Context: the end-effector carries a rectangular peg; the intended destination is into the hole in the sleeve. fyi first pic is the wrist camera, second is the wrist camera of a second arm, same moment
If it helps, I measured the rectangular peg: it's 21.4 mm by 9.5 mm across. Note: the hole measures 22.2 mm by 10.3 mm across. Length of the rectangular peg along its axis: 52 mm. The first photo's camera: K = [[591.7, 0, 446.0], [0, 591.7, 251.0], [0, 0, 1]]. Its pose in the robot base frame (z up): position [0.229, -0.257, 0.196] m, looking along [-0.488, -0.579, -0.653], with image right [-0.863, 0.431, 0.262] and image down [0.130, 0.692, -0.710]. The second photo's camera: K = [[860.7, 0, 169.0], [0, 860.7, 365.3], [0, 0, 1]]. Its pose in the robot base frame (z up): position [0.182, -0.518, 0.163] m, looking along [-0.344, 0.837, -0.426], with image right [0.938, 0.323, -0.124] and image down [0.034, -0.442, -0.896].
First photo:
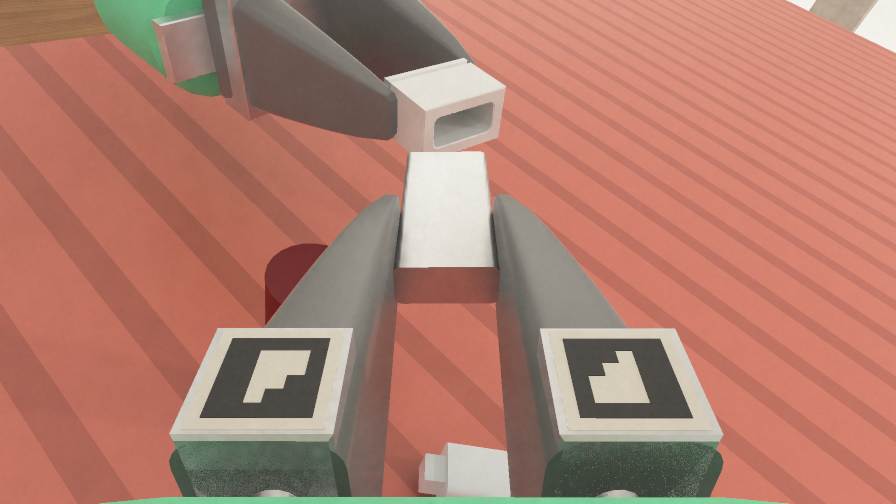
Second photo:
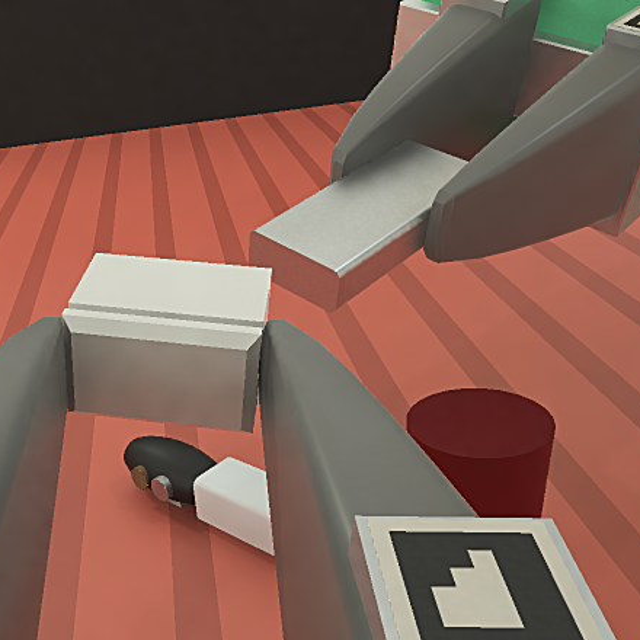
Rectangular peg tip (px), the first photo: [446, 167]
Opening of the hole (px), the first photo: [464, 125]
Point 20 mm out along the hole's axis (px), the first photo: [505, 157]
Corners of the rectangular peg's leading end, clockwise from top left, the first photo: [406, 151], [486, 151], [485, 182], [408, 183]
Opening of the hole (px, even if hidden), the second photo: [182, 306]
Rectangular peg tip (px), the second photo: [291, 271]
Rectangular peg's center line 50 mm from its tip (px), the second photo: [437, 175]
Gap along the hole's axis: 16.4 mm
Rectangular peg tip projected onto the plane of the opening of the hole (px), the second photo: [286, 313]
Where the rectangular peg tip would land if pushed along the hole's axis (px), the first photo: [414, 139]
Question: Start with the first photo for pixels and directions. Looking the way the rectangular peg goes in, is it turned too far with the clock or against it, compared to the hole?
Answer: Against it
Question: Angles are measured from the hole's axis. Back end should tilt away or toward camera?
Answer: away
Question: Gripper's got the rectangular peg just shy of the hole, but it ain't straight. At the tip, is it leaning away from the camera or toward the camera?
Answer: Away
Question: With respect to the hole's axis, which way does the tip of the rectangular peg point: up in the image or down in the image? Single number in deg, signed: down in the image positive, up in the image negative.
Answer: -19.0
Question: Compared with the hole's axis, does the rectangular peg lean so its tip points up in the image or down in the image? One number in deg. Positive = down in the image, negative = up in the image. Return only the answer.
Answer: -19.0
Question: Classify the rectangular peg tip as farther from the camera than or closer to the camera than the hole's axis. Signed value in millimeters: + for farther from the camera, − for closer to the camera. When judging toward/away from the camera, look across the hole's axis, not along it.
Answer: -13.4
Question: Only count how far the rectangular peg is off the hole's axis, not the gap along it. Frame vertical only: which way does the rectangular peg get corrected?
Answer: Toward the top
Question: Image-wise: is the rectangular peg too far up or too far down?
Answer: Too far down
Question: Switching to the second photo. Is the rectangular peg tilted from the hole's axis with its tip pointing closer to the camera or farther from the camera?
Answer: Farther
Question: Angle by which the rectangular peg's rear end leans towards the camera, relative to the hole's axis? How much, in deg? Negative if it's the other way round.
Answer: 14.1
